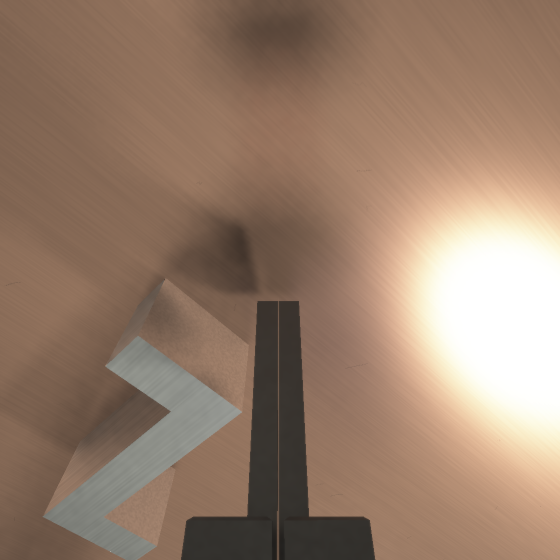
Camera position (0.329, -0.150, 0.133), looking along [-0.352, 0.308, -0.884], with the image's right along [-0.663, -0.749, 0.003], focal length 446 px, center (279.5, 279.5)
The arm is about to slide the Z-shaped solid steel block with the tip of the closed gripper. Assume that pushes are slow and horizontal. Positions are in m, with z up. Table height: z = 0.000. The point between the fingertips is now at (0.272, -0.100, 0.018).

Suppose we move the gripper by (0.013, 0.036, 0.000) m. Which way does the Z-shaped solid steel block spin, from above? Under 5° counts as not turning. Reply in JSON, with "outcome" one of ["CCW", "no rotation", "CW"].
{"outcome": "CCW"}

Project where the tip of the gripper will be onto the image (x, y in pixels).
(168, 360)

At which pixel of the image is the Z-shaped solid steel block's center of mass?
(147, 429)

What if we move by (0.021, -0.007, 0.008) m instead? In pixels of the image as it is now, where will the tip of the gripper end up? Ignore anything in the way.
(245, 277)

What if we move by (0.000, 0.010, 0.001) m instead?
(253, 344)
